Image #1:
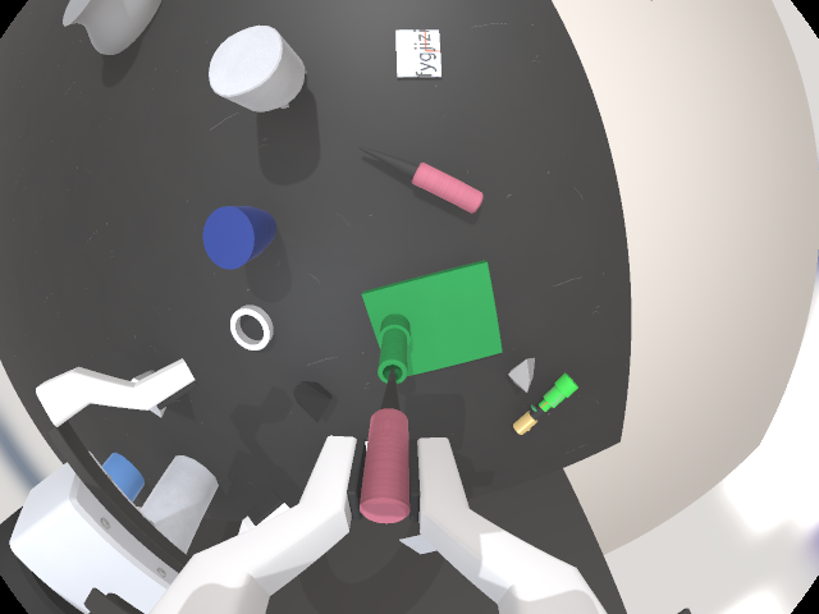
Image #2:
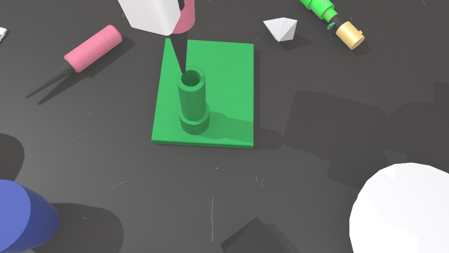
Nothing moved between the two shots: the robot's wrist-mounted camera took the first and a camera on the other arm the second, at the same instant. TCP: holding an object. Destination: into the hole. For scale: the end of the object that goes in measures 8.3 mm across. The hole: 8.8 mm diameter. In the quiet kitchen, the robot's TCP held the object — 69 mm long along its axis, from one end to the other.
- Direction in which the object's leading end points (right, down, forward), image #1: [-0.01, -0.35, 0.94]
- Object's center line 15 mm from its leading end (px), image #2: (180, 51)
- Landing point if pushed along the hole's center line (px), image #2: (184, 75)
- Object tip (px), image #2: (183, 72)
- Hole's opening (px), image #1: (392, 373)
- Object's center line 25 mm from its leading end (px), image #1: (390, 407)
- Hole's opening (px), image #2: (190, 78)

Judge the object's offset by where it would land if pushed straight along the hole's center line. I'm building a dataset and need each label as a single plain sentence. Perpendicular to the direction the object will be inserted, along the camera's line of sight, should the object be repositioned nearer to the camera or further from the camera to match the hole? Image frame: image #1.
It should be repositioned further from the camera.

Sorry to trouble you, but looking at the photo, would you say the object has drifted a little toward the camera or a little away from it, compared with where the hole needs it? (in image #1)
toward
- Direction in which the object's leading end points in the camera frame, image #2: [-0.05, 0.39, 0.92]
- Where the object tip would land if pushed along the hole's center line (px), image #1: (392, 366)
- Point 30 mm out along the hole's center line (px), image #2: (186, 33)
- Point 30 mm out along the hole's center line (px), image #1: (389, 418)
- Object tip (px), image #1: (392, 370)

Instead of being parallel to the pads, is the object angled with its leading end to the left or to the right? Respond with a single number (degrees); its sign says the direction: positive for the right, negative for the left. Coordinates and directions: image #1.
0
